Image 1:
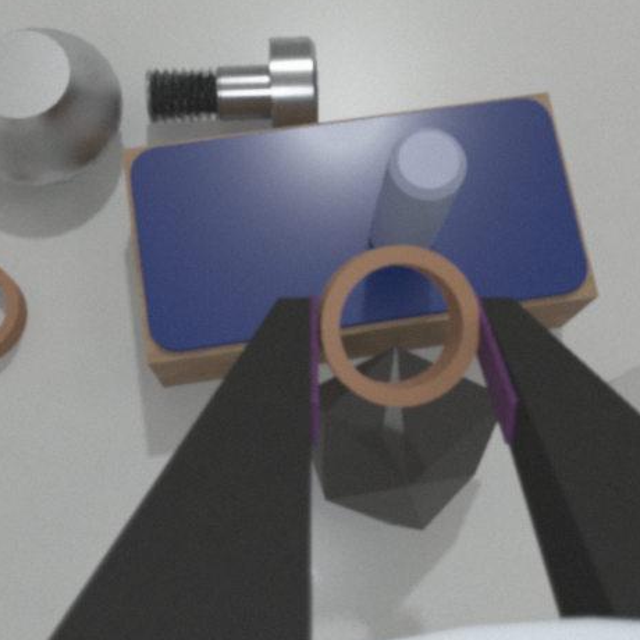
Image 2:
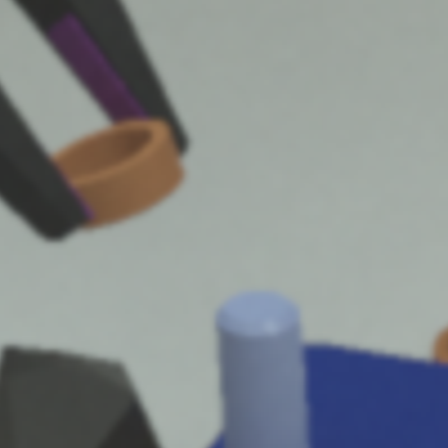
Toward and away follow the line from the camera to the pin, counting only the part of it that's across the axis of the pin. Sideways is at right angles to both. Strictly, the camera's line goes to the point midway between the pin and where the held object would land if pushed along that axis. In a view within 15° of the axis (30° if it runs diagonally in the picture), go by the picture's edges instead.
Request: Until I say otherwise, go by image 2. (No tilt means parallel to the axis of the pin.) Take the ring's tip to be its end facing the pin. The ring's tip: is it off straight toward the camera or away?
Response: Toward, by 6°.
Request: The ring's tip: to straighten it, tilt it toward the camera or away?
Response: Away, by 6°.
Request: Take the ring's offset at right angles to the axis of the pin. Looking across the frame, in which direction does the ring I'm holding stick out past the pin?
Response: To the left.
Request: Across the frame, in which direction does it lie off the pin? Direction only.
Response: left
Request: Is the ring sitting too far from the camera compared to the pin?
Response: Yes
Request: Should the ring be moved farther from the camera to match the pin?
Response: No
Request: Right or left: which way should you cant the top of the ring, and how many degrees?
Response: Right, 17 degrees
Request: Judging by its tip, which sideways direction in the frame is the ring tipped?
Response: Right
